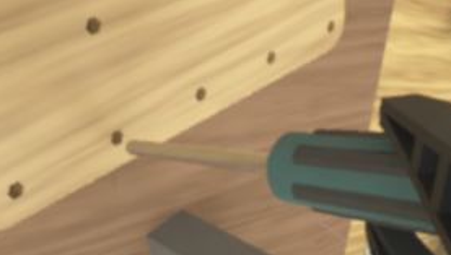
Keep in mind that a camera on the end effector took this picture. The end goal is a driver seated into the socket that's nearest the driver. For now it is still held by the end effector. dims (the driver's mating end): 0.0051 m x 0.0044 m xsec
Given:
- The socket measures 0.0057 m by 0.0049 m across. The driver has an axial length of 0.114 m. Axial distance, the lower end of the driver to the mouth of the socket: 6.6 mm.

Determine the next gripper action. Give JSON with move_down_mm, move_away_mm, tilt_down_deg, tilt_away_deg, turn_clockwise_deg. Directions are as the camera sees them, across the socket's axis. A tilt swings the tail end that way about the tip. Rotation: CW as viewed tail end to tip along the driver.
{"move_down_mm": -1.0, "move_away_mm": -1.1, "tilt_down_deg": 9, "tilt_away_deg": 10, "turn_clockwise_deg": 1}
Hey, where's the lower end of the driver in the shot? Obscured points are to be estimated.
(130, 147)
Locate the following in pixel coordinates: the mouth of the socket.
(117, 137)
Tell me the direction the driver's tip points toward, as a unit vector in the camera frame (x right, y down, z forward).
[-0.52, -0.08, 0.85]
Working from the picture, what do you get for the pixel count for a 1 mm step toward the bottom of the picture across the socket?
3.0
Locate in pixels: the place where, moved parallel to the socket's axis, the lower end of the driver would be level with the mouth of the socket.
(118, 141)
